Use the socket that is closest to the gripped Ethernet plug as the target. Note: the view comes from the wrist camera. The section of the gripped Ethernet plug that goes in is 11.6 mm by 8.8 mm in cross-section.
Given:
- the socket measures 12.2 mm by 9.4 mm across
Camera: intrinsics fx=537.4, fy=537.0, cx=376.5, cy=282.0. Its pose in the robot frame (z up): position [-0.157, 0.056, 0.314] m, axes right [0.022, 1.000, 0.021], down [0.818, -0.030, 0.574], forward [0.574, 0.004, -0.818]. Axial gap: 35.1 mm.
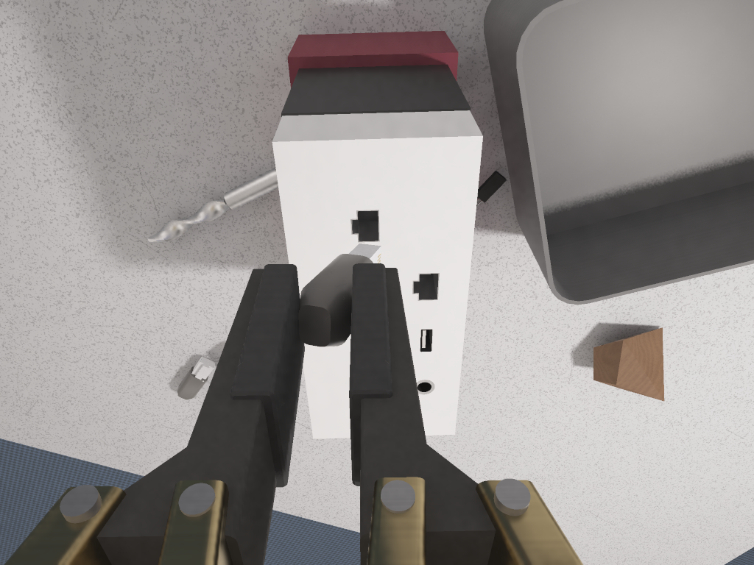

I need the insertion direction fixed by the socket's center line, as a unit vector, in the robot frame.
[0.00, 0.00, -1.00]
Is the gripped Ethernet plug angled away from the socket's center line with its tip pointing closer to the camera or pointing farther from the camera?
farther
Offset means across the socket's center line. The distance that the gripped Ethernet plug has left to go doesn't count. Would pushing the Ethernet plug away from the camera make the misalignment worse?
No
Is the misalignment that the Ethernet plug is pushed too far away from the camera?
No
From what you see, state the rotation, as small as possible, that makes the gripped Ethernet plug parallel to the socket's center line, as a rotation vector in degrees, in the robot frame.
[-16, 14, 0]
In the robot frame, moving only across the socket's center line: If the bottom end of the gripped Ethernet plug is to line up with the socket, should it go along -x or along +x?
+x
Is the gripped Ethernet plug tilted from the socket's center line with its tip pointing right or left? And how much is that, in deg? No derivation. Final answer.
right, 16.4°
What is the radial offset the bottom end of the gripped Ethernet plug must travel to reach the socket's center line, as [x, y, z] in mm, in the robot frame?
[7.2, -0.4, 0.0]
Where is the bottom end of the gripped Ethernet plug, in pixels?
[369, 263]
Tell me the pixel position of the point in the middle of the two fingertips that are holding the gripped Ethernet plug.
[327, 309]
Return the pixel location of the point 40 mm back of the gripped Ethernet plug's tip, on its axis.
[321, 318]
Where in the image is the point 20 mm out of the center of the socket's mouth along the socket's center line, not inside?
[368, 256]
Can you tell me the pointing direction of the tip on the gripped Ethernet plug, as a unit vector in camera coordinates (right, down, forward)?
[0.26, -0.35, 0.90]
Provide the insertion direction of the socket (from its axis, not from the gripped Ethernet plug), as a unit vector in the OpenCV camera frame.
[-0.02, -0.57, 0.82]
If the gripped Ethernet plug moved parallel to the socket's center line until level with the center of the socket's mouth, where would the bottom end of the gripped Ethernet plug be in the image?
[368, 208]
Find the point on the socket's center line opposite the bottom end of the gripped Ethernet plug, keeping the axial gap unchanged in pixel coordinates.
[369, 283]
